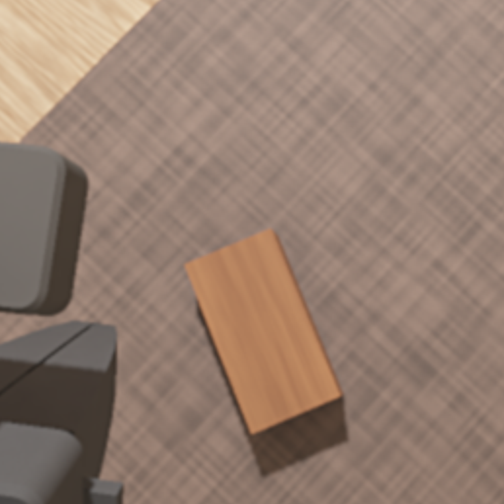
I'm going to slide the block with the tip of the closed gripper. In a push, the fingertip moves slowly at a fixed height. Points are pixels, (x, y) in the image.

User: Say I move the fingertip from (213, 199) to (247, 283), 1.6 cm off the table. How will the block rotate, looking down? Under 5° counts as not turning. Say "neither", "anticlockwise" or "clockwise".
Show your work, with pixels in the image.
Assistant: In the image, it goes mostly down.
The center of mass is at (265, 330).
The push's line passes through the center of mass.
Pushing down, through the center of mass, slides it with almost no turn.
Answer: neither
